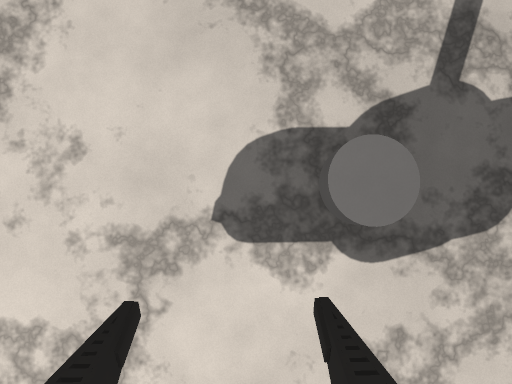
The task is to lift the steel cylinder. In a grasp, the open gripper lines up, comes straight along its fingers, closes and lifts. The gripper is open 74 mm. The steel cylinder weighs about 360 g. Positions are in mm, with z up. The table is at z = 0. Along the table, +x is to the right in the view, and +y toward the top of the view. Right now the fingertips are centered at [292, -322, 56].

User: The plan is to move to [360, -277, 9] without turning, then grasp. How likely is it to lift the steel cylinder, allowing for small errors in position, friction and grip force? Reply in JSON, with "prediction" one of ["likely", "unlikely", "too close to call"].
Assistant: {"prediction": "too close to call"}
